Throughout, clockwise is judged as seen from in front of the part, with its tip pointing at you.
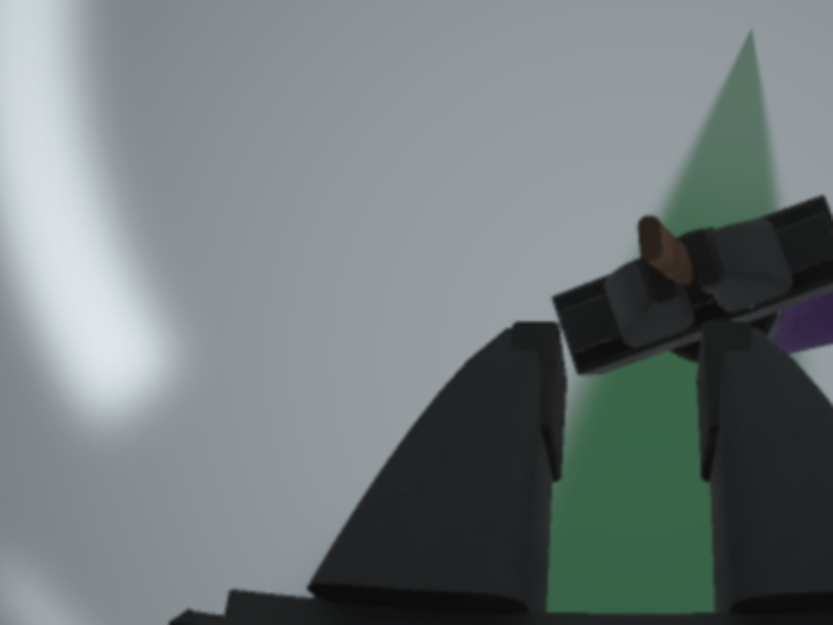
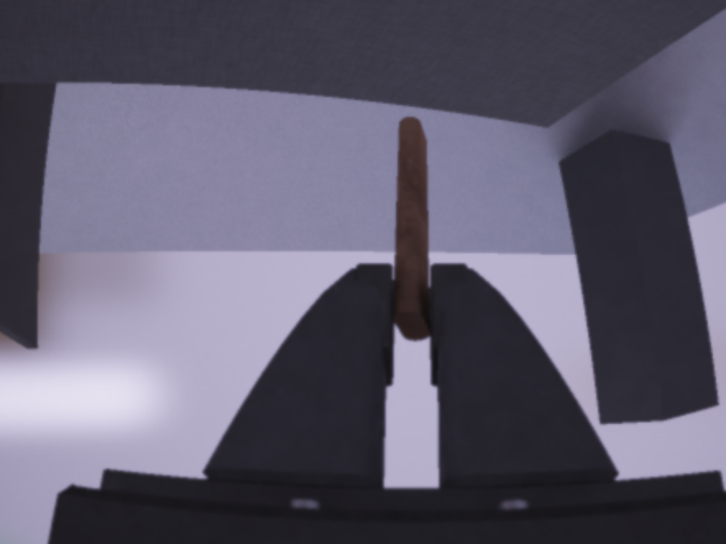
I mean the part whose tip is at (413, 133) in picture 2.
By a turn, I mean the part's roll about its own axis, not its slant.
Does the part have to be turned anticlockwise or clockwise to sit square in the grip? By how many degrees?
15° anticlockwise
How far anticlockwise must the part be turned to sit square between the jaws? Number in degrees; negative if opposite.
15
